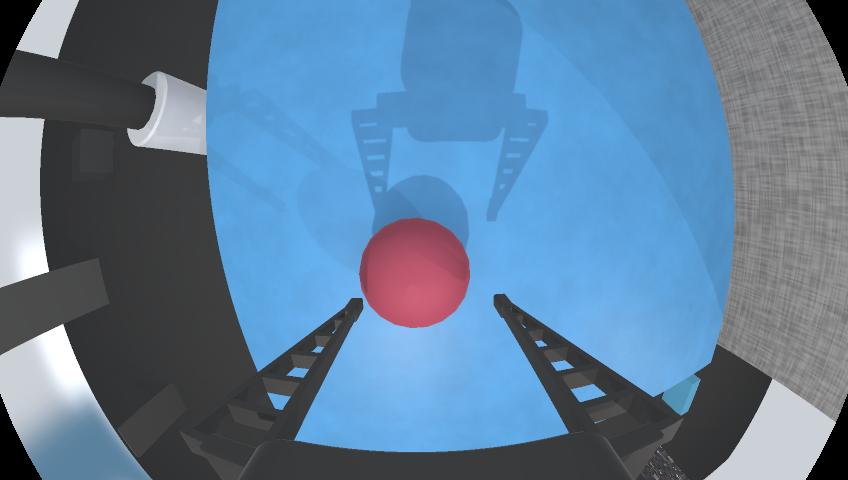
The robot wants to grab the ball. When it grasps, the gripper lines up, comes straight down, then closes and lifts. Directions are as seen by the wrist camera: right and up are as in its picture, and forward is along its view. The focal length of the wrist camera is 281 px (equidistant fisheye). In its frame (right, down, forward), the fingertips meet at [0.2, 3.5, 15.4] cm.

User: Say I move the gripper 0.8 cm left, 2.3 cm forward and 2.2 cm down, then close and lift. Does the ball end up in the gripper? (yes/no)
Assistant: no

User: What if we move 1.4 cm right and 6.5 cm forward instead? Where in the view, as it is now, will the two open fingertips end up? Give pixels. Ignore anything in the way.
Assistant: [398, 285] and [491, 282]

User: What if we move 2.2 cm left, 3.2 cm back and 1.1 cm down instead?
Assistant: [307, 336] and [461, 338]

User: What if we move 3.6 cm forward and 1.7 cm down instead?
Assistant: [374, 314] and [480, 312]

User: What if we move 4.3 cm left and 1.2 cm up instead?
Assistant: [294, 281] and [418, 280]
